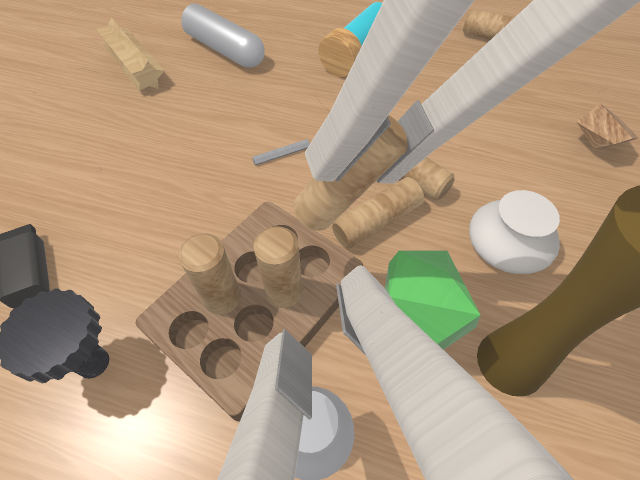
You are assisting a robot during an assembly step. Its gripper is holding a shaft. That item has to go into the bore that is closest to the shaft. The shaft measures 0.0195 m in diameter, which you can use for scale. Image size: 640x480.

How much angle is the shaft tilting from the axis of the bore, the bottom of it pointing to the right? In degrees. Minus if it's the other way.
-30

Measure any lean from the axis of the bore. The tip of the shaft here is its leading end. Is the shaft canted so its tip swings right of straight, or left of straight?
Left

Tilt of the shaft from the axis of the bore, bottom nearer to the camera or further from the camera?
Further

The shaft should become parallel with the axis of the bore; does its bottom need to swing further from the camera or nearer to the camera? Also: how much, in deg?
3° nearer

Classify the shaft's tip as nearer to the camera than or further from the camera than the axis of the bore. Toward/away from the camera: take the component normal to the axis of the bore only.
Nearer

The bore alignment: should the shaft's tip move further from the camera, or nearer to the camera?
Further
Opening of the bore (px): [311, 260]
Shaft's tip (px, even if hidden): [311, 213]
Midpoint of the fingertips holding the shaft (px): [352, 167]
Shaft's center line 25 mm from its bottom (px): [339, 182]
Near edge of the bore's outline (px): [312, 276]
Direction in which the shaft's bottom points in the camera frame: [-0.48, 0.47, 0.74]
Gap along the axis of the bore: 45.0 mm
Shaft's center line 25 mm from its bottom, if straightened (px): [309, 176]
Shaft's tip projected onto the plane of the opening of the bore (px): [313, 263]
